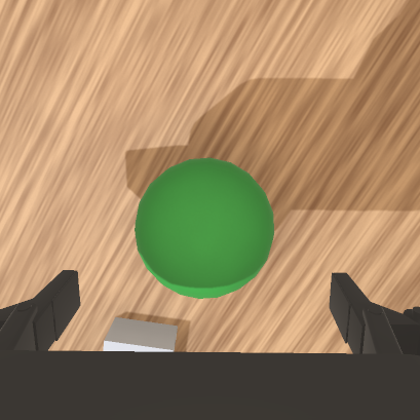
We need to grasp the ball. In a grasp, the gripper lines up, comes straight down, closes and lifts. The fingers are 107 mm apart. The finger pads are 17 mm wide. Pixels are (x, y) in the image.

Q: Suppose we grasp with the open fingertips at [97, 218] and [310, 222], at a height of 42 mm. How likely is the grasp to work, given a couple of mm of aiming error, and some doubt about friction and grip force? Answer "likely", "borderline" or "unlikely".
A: likely
